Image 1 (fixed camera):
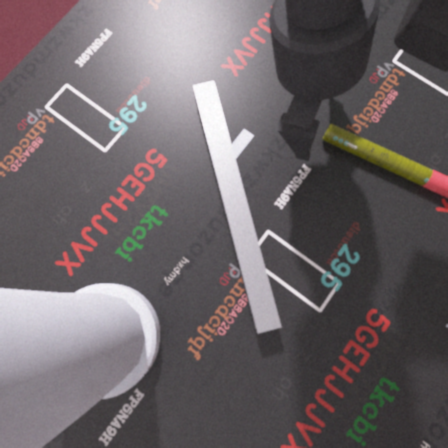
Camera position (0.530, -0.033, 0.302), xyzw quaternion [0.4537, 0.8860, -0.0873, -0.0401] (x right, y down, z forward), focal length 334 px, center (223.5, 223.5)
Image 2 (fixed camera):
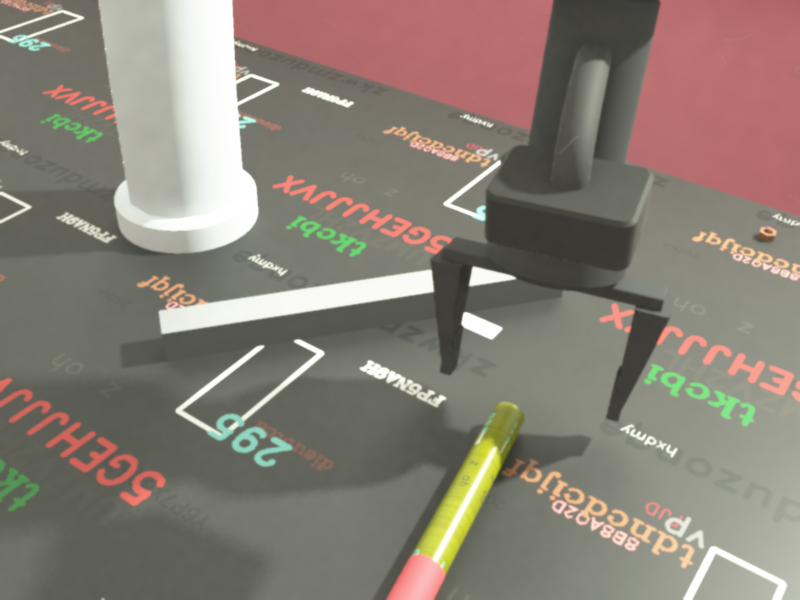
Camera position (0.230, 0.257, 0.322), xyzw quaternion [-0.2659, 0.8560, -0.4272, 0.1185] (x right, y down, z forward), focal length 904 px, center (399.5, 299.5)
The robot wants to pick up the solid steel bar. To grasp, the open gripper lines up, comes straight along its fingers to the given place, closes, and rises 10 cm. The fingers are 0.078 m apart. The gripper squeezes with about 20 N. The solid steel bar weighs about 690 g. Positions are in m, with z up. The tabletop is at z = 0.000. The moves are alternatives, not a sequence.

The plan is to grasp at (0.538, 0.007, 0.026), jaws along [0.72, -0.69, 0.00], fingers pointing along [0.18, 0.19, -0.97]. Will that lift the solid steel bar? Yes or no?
No

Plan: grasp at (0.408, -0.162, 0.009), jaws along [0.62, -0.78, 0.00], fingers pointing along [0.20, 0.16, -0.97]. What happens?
It swings in the fingers, since they grip too far from its center of mass.

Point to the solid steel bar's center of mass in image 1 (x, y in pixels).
(233, 200)

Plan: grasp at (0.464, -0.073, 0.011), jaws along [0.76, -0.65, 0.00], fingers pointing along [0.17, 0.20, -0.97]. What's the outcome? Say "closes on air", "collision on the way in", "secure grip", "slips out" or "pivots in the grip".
secure grip

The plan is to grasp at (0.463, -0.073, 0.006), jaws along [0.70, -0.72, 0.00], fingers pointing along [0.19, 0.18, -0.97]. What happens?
It's held firmly, and lifts cleanly.

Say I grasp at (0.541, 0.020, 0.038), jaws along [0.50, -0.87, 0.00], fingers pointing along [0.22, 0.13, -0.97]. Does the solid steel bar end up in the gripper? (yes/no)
no

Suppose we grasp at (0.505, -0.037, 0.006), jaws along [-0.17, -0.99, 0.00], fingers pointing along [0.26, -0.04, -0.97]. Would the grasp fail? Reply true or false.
true

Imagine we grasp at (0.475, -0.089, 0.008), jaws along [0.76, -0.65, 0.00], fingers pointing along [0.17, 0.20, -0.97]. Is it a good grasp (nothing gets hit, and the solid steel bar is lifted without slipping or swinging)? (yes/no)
yes

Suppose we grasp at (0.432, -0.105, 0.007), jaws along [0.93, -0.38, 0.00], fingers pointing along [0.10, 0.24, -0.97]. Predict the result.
It swings in the fingers, since they grip too far from its center of mass.

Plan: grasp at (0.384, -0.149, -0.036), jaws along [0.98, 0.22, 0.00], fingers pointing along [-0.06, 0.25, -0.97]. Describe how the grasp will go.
A finger hits the table on the way in.

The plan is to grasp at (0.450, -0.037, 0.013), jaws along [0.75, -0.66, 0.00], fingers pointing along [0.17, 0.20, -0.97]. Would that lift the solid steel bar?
No
